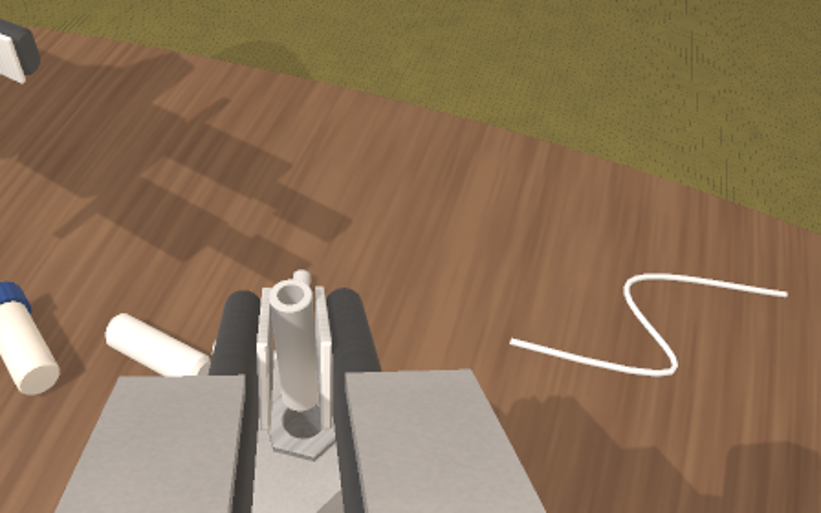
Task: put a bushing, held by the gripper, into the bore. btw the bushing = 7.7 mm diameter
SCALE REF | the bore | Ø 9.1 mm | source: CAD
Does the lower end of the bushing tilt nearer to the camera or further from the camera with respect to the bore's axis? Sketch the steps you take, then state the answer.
If it were straight, the bushing would be seen about 29° from end-on
It's seen about 34° from end-on
Its top leans 34 - 29 = 5° further from the camera, so its lower end points nearer to the camera
So: nearer
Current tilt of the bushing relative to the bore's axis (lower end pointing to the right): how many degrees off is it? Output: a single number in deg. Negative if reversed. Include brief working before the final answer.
Lower end at (300, 395)
30 mm back along its center line: (291, 299)
If it were straight, that would be at (297, 312)
The difference has a component of 5.9 px to the left
At about 5.72 px/mm, that's 5.9 / 5.72 = 1.0 mm
Its top leans asin(1.0 / 30) = 2° that way, so its lower end points to the right
So: 2
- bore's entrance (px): (303, 419)
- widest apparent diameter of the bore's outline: 42 px
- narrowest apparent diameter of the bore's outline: 37 px
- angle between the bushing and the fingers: 60°
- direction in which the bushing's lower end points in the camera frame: [0.07, 0.64, 0.76]
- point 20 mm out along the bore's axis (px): (302, 373)
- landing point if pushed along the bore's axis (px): (301, 419)
